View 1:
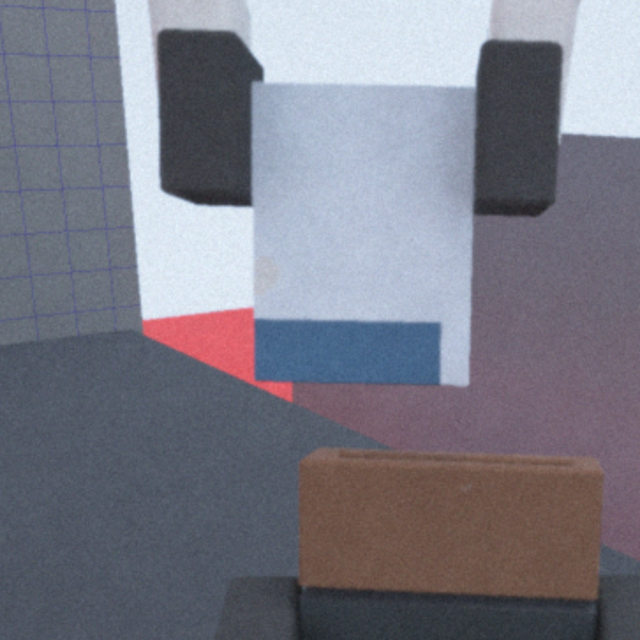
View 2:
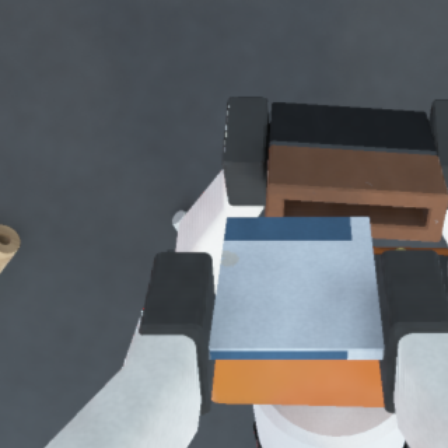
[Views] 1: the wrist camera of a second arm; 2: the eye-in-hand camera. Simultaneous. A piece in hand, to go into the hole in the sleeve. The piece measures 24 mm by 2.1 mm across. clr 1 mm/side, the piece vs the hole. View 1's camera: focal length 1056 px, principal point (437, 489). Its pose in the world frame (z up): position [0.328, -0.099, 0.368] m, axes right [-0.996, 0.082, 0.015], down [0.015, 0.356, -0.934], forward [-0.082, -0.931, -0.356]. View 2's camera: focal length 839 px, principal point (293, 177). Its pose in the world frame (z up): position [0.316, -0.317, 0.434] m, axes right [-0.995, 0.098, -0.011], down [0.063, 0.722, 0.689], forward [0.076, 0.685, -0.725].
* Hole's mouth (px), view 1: (452, 458)
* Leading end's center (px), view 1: (362, 383)
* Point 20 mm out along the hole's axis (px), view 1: (458, 273)
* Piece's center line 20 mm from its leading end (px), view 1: (363, 200)
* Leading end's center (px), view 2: (297, 221)
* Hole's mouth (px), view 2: (355, 214)
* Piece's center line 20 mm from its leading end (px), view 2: (297, 298)
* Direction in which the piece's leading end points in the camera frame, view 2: [0.01, -0.53, 0.85]
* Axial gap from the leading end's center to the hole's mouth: 7.7 mm
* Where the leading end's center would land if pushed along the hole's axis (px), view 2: (297, 196)
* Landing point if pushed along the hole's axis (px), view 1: (361, 450)
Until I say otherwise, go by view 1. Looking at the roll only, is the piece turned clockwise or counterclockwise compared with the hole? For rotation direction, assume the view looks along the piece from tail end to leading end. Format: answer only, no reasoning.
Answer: Counterclockwise
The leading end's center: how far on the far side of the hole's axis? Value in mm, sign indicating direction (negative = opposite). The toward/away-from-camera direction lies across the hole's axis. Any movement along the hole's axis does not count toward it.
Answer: 4.3
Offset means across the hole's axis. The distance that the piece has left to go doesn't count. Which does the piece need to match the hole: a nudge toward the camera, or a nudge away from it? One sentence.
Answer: It needs a nudge toward the camera.
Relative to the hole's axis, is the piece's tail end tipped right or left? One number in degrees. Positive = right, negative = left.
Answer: 0
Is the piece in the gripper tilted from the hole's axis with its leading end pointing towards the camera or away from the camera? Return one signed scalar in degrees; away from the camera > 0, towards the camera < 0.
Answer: -1
